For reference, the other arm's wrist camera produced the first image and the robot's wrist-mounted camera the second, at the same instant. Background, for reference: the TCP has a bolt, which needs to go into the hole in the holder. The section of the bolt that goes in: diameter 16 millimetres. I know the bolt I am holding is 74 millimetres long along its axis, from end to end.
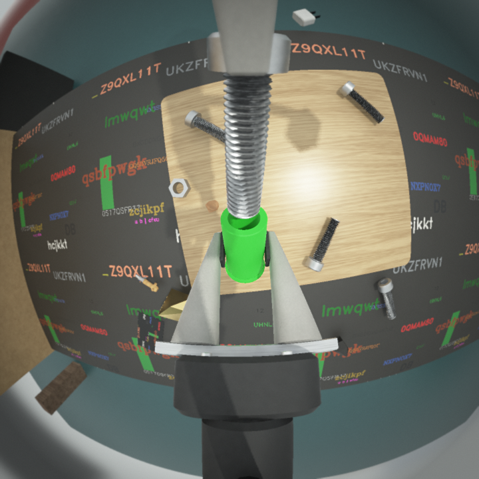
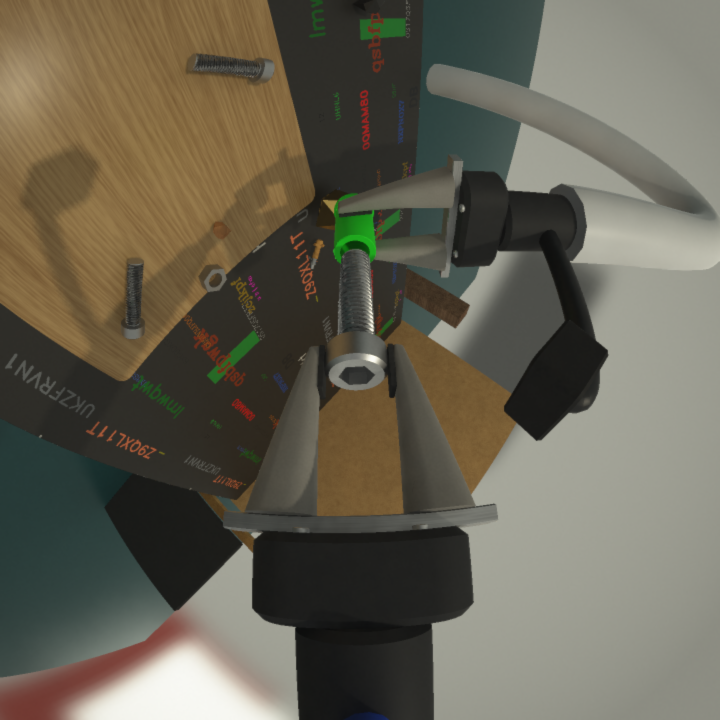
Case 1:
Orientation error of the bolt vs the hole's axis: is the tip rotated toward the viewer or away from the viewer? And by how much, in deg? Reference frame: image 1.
0 deg

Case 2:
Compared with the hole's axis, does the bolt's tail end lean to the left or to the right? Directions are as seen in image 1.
Right

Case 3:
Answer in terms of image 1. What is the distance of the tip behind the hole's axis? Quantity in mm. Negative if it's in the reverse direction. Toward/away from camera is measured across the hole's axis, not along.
-0.1

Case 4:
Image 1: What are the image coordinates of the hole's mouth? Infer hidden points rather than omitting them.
(244, 217)

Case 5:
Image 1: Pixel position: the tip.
(243, 207)

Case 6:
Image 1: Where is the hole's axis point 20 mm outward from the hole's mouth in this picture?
(243, 185)

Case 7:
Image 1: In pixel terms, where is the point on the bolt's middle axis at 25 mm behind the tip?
(245, 162)

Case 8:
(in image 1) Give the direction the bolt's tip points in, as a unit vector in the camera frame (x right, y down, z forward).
[-0.01, 0.61, 0.79]

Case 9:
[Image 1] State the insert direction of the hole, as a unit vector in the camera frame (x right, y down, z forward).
[0.03, 0.60, 0.80]

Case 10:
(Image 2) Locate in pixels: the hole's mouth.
(354, 252)

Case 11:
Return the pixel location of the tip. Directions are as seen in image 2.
(355, 260)

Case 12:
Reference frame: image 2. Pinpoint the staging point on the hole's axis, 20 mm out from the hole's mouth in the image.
(355, 276)

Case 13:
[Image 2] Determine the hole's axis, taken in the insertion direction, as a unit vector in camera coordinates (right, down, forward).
[-0.03, -0.83, 0.56]

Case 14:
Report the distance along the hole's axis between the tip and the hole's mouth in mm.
6.9 mm

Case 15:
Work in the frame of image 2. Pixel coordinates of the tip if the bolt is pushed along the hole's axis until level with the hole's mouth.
(355, 252)

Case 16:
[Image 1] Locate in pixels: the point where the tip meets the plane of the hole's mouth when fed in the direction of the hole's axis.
(244, 217)

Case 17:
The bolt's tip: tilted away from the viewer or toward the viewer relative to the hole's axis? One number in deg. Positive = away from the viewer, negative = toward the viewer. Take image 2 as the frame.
2

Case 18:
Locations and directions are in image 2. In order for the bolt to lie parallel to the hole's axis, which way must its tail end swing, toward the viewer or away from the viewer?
Away
